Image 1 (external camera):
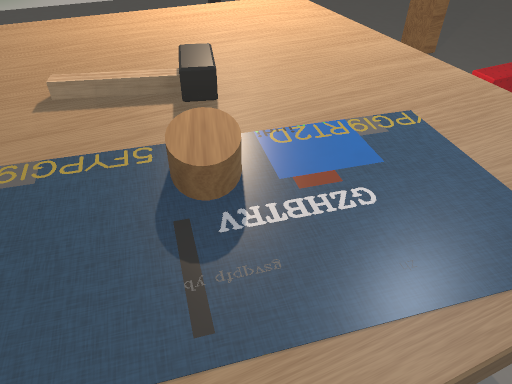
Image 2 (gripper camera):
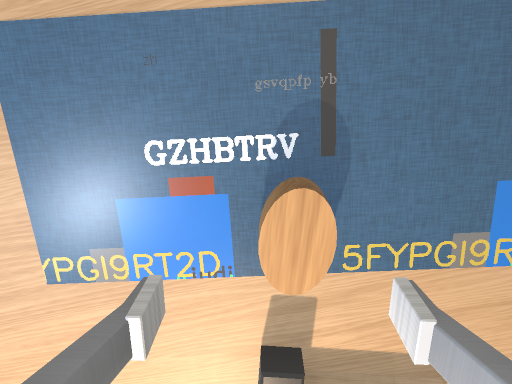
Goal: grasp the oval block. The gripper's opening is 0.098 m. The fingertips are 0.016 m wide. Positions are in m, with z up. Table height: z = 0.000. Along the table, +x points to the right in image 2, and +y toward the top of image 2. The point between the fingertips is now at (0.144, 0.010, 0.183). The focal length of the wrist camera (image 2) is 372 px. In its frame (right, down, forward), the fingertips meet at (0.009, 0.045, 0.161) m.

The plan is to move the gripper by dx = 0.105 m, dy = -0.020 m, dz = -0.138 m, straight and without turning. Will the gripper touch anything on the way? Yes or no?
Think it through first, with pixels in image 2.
Path of the gripper's tip: (276, 295) to (401, 220)
Height above the table: 0.183 m to 0.045 m
Nothing is in the way.
Answer: No
